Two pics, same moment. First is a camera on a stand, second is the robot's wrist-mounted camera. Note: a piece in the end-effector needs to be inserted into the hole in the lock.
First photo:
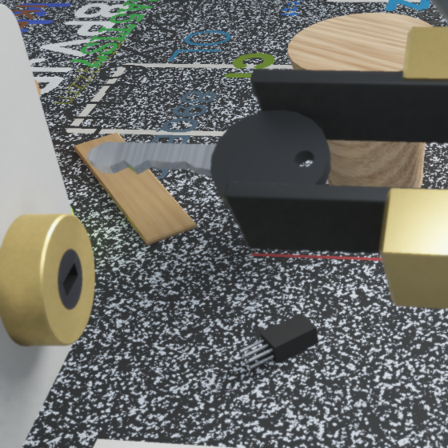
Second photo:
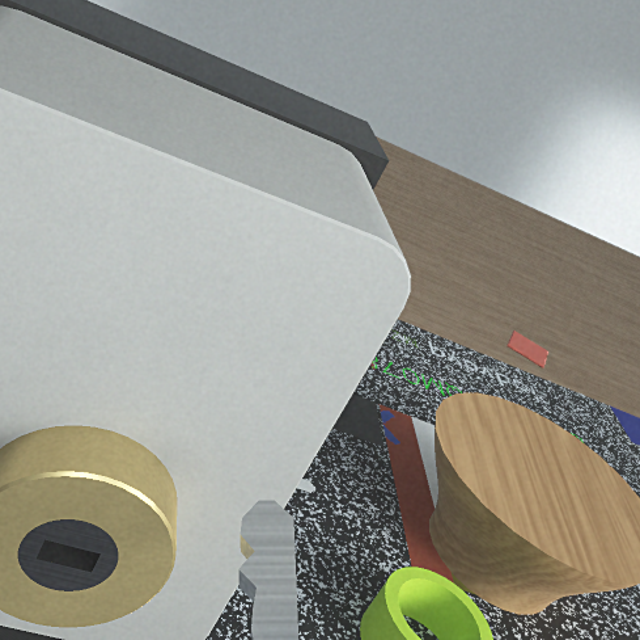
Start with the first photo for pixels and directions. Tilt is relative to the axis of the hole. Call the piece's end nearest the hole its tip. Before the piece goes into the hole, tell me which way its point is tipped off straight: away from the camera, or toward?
Away
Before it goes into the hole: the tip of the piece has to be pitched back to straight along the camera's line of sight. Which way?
Toward the lens
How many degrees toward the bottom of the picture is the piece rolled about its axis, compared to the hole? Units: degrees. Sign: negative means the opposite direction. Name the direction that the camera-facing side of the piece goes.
+24.6
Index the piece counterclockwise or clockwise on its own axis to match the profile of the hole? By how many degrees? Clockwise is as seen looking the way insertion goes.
24.6° clockwise
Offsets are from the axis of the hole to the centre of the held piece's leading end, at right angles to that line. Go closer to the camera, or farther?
Closer.
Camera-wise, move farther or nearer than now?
Nearer
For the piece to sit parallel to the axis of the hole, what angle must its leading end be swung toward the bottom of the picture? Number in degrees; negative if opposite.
+2.9
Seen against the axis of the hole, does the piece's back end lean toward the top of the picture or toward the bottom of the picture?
down
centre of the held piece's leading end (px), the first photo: [90, 157]
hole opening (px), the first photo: [70, 279]
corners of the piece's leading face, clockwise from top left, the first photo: [89, 150], [93, 157], [91, 164], [86, 157]
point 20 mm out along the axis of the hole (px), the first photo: [165, 278]
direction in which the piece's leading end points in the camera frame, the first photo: [-0.99, -0.03, 0.13]
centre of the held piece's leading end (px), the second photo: [266, 509]
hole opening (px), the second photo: [68, 556]
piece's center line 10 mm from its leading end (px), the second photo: [266, 571]
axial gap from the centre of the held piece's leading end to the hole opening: 2 mm
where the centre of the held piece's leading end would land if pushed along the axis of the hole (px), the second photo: [265, 497]
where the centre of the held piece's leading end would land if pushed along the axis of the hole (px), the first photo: [81, 157]
